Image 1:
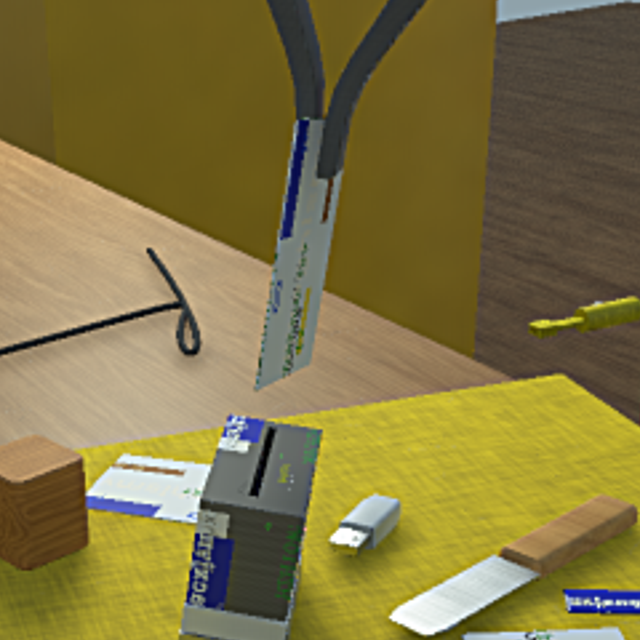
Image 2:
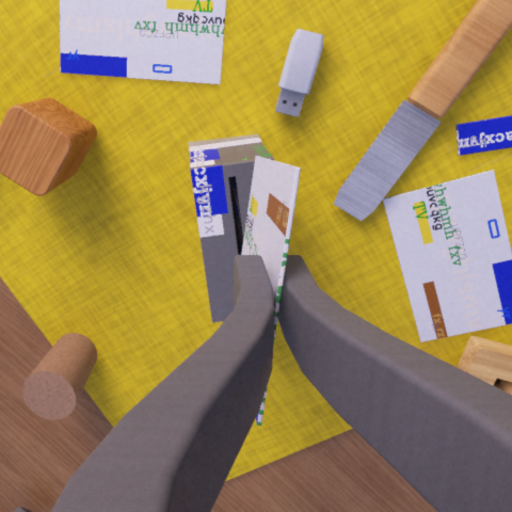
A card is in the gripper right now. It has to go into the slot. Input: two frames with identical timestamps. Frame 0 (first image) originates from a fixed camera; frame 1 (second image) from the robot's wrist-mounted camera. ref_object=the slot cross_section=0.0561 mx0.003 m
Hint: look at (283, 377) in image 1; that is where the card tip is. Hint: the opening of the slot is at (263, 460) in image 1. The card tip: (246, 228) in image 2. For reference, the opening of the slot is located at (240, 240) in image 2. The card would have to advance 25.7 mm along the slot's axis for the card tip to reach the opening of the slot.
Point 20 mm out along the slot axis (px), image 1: (271, 407)
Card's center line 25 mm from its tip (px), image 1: (295, 305)
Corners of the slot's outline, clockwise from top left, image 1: (268, 426), (276, 428), (258, 496), (249, 495)
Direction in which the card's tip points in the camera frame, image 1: [-0.11, 0.92, 0.37]
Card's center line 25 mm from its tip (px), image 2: (252, 241)
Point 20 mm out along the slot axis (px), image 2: (244, 258)
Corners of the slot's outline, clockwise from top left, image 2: (228, 177), (235, 176), (250, 299), (244, 300)
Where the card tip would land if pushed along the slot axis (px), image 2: (240, 208)
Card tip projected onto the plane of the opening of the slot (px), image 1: (272, 444)

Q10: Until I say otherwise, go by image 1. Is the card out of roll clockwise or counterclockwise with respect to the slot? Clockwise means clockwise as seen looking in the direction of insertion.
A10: Clockwise

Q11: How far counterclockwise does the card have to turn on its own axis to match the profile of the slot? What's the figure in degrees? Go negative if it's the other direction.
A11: 15

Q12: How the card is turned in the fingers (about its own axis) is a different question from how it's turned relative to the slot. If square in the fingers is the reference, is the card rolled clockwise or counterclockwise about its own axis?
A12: Clockwise

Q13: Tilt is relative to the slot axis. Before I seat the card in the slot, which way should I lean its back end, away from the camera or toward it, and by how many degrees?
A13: Toward the camera, by 10 degrees.

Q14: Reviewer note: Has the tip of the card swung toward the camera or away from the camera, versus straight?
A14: The tip has swung 10° toward the camera.

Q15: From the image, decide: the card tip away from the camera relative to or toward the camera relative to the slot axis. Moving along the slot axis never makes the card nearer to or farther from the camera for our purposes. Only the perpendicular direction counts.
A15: Away

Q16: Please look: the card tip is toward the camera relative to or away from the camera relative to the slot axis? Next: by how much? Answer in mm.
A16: Away, 14 mm
